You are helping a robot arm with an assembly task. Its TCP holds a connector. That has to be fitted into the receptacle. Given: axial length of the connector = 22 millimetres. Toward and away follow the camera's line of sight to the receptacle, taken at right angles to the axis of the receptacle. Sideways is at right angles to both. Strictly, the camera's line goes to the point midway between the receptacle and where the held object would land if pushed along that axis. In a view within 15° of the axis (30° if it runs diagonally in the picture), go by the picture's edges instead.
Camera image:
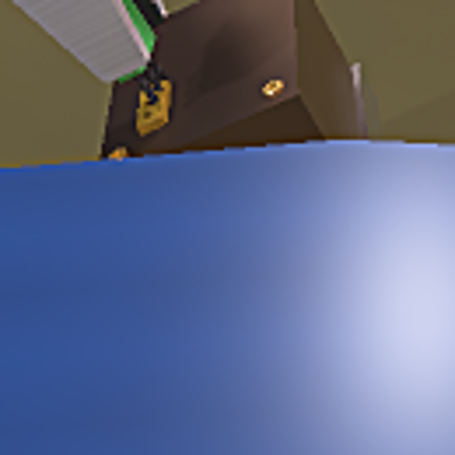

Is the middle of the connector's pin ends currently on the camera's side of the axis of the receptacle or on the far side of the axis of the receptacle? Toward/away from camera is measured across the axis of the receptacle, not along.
camera's side

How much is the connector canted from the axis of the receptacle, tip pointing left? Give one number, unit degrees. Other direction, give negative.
-1

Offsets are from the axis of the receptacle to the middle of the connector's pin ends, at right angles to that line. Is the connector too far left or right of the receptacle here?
right

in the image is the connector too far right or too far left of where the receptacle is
too far right

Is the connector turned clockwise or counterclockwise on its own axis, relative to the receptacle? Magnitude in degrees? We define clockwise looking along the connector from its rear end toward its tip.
Unclear from this view: probably between 14 degrees clockwise and 16 degrees counterclockwise. A closer look or another angle would help.

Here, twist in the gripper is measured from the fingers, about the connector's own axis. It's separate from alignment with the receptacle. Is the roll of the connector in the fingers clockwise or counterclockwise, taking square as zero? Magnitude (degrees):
Unclear from this view: probably between 26 degrees clockwise and 4 degrees counterclockwise. I'd look again from closer, or from another side.

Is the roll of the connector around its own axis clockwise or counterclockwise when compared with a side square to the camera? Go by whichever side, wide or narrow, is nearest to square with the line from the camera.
clockwise

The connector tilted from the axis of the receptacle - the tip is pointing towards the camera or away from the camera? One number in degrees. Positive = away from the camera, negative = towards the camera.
-6

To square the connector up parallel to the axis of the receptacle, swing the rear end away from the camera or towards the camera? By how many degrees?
towards, 6 degrees

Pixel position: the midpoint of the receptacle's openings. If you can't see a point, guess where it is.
(150, 101)

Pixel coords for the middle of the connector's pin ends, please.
(159, 90)

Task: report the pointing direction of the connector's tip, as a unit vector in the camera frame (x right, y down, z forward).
[0.48, 0.77, 0.43]

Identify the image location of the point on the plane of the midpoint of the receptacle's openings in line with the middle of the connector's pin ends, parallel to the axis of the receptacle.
(166, 99)

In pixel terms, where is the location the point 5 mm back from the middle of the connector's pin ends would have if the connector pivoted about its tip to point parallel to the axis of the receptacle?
(148, 73)
